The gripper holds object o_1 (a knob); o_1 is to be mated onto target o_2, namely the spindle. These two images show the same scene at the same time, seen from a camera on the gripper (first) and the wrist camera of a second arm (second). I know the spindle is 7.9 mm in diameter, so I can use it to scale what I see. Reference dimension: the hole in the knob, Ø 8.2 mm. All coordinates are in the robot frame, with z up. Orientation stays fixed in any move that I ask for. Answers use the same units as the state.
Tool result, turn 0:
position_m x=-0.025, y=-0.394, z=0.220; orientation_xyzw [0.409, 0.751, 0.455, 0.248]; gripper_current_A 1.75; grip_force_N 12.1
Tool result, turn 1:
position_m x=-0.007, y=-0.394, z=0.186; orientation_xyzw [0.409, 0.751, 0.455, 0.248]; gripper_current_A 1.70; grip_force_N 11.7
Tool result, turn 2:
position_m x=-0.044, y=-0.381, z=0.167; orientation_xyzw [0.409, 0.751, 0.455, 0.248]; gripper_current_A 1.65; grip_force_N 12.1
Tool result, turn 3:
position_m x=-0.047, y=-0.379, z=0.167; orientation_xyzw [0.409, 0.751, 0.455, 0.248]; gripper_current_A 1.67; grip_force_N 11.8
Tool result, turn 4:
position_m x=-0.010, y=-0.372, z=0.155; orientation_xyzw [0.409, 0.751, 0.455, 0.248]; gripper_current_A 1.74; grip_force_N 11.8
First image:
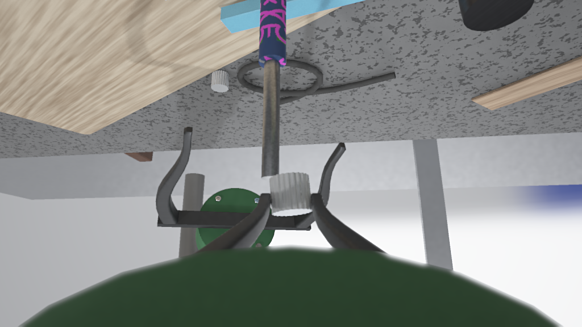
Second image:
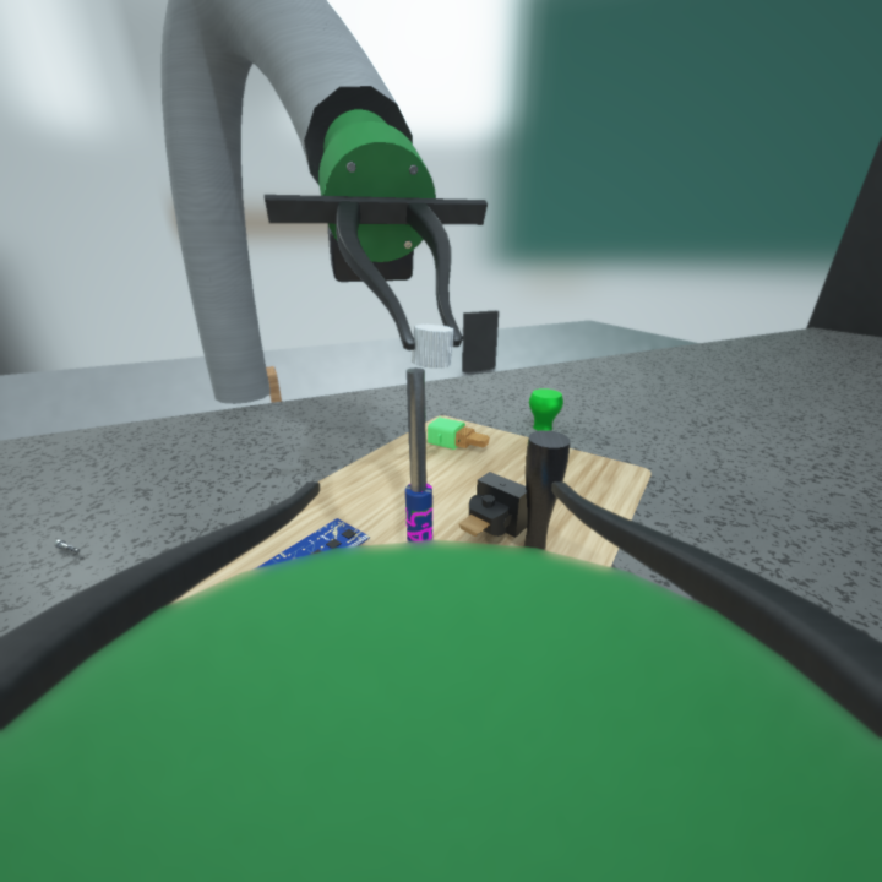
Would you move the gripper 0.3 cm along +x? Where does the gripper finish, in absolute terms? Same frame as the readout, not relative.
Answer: x=-0.007, y=-0.372, z=0.155
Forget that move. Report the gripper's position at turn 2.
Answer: x=-0.044, y=-0.381, z=0.167
